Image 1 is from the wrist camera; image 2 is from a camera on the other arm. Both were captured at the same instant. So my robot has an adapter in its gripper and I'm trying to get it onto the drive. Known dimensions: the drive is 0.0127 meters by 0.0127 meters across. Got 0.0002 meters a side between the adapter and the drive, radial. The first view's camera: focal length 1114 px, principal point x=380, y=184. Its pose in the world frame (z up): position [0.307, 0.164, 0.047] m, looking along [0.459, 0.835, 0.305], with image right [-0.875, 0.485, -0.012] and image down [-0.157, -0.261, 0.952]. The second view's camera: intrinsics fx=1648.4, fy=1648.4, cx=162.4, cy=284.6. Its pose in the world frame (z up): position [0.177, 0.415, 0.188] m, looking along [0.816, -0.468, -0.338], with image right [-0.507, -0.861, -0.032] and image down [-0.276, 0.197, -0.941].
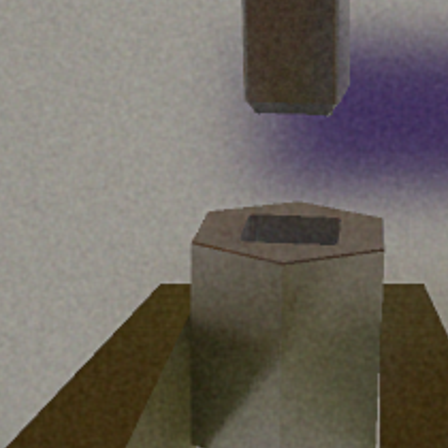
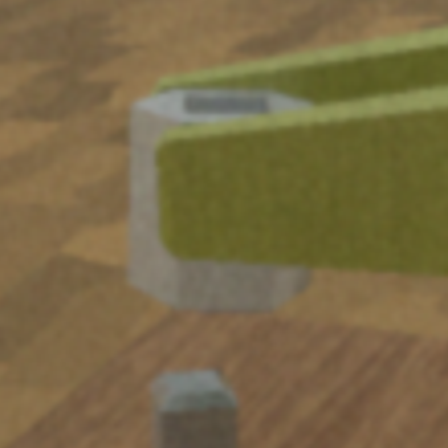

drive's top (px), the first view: x=298, y=106
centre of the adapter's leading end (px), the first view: x=291, y=229
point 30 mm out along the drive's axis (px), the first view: x=300, y=308
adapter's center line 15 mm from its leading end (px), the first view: x=289, y=331
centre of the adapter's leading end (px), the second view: x=220, y=285
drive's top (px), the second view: x=193, y=381
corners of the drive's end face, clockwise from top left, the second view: x=157, y=372, x=220, y=367, x=230, y=392, x=165, y=397
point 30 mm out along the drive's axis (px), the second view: x=188, y=204
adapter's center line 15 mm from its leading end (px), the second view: x=223, y=194
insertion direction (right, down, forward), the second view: [0.03, 0.94, 0.34]
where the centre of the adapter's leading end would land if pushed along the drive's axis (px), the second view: x=222, y=378
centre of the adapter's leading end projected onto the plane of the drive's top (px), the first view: x=290, y=114

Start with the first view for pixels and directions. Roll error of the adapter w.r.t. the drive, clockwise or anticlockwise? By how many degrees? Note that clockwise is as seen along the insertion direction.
5.5° clockwise

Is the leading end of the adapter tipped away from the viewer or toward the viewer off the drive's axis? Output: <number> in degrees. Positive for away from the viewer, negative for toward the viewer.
3.0

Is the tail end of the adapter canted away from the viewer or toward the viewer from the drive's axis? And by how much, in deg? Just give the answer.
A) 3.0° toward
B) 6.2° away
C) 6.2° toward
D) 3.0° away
A

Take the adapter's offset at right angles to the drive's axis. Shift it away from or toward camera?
Away

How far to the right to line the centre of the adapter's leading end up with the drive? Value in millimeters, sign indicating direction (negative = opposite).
1.1

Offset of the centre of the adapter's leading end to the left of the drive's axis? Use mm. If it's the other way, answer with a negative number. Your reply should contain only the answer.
1.1

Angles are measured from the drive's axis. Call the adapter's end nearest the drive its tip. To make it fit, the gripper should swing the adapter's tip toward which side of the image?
Left

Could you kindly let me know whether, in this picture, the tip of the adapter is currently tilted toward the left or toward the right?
The tip is tilted toward the right.

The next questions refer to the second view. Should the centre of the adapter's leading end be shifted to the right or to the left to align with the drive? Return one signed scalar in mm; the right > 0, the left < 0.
-4.6
